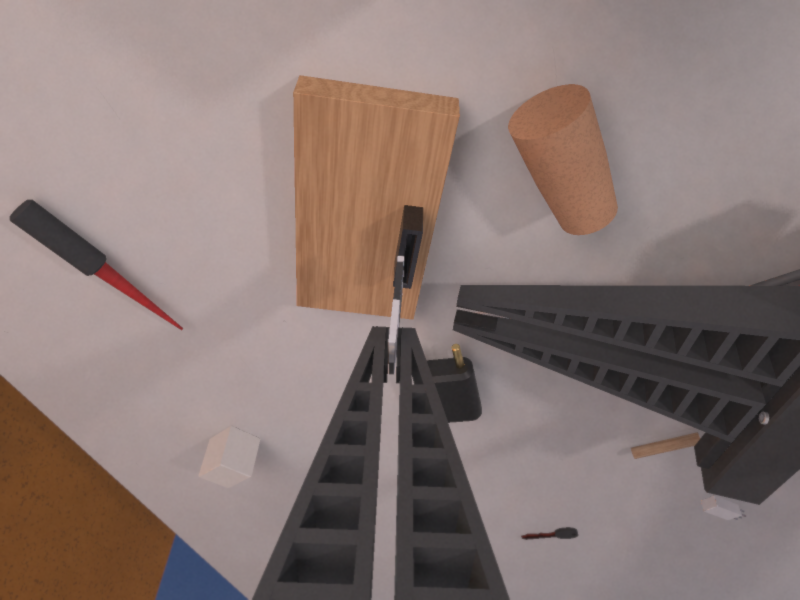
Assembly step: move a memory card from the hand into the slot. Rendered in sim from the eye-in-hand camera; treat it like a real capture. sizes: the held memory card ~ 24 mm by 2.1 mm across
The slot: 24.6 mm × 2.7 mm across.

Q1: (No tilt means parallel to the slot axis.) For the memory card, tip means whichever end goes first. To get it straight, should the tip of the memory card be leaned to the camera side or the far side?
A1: Lean it 11° to the far side.

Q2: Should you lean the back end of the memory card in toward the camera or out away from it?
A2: toward

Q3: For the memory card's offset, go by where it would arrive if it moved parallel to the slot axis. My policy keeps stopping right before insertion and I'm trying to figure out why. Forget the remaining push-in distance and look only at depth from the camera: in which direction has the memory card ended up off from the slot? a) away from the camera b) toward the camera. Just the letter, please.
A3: b

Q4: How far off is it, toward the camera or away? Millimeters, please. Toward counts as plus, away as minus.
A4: +3.5 mm

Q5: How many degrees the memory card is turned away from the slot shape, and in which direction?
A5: 6° counterclockwise

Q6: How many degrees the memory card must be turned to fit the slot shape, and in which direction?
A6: 6° clockwise

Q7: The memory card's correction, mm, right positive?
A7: 2.2 mm

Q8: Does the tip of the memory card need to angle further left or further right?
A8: Further left
